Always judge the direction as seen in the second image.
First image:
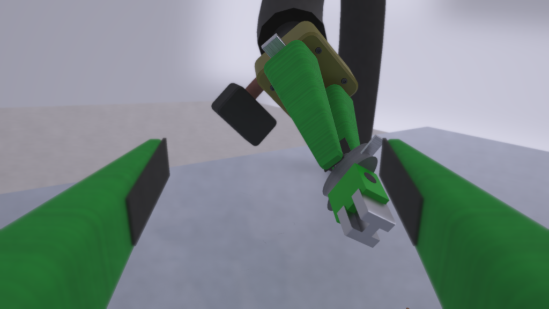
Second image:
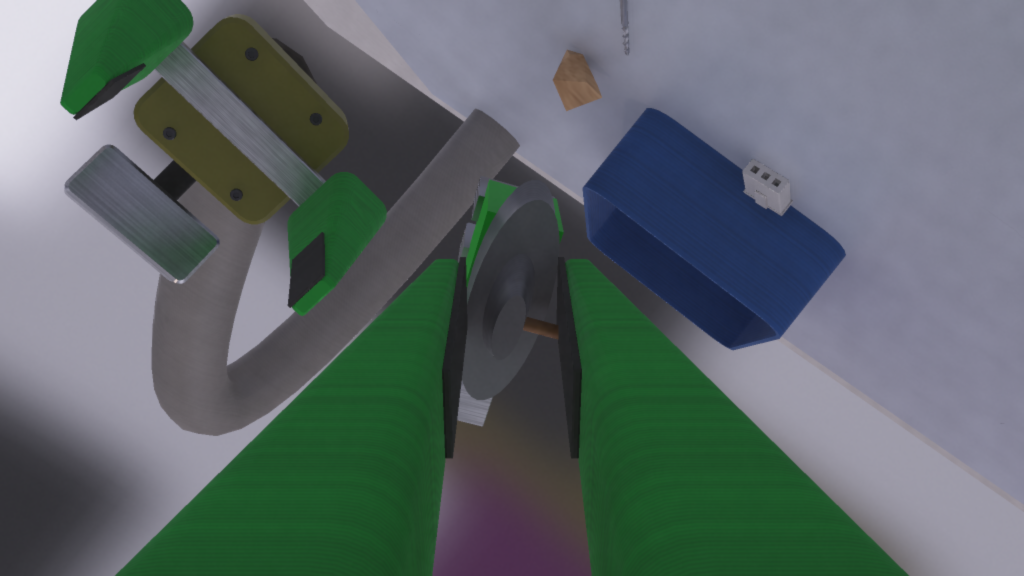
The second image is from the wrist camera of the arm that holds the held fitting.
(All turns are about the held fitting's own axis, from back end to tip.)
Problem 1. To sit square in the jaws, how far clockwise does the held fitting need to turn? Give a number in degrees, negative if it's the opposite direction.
-17
